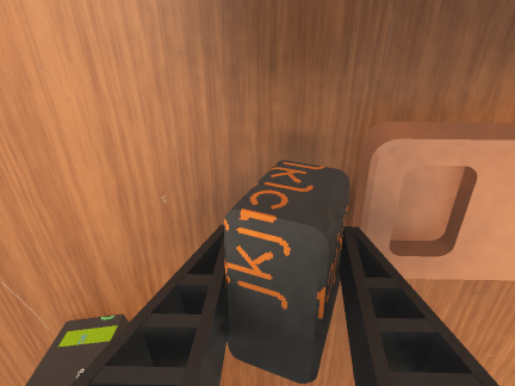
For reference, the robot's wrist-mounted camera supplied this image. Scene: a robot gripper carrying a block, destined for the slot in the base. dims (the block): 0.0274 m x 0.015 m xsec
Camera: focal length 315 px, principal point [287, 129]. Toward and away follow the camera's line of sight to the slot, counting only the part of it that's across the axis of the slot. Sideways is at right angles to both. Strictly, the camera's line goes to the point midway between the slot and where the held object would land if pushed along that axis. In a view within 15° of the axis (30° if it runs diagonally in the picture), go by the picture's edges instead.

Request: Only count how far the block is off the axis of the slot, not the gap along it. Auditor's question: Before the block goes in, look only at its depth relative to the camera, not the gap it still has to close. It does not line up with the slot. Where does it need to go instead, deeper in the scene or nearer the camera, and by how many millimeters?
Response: Deeper in the scene, 21.1 mm
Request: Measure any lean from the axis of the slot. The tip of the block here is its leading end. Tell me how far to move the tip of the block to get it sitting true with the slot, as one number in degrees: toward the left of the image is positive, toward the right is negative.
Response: 13.2°
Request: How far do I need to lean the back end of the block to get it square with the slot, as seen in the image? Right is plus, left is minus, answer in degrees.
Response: 13.2°
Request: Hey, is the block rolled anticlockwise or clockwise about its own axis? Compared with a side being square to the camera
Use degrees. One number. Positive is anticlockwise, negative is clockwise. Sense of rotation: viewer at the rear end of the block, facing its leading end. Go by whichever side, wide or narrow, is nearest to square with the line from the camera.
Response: 18.7
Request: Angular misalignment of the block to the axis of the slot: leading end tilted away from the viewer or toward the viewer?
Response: Away
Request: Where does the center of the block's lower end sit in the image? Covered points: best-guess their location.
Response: [307, 225]
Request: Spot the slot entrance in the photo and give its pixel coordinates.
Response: [430, 214]
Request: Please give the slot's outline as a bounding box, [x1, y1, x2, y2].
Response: [389, 165, 476, 256]
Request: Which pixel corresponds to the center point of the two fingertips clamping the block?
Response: [289, 245]
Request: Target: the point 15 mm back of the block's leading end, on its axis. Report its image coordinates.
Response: [282, 278]
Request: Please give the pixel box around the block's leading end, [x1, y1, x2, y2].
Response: [275, 161, 347, 287]
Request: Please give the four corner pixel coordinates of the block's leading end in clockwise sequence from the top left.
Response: [278, 161], [347, 172], [335, 287], [275, 270]
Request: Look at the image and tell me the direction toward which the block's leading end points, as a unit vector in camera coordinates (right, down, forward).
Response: [0.32, -0.27, 0.91]
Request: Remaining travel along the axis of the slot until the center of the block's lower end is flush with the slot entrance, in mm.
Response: 15.1 mm
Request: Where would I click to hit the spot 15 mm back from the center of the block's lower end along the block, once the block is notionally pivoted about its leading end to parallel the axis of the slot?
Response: [312, 295]
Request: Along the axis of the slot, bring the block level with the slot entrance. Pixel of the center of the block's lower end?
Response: [305, 180]
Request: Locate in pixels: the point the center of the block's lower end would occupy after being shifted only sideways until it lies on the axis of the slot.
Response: [457, 264]
